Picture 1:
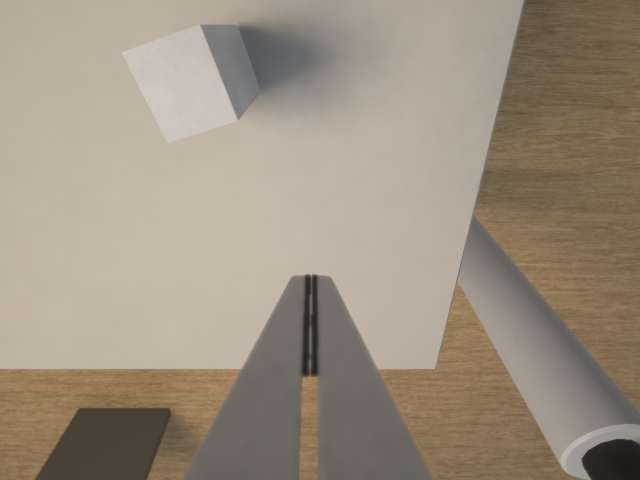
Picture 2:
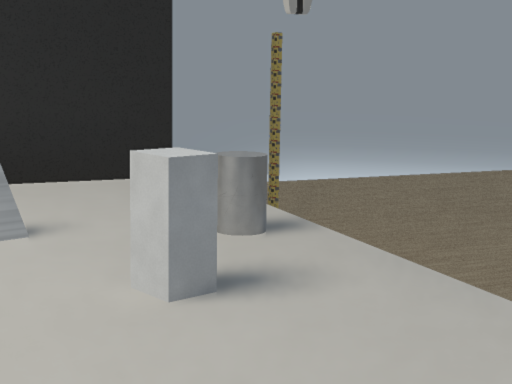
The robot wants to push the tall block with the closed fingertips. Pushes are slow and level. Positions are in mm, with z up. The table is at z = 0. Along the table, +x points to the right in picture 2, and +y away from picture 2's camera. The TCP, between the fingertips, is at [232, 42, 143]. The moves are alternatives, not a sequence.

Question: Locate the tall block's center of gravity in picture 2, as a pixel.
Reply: [173, 221]

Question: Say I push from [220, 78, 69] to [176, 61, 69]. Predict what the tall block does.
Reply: It starts to tip over.

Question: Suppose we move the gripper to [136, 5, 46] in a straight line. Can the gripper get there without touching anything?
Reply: Yes

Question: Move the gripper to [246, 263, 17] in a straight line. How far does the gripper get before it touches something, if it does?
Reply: All the way
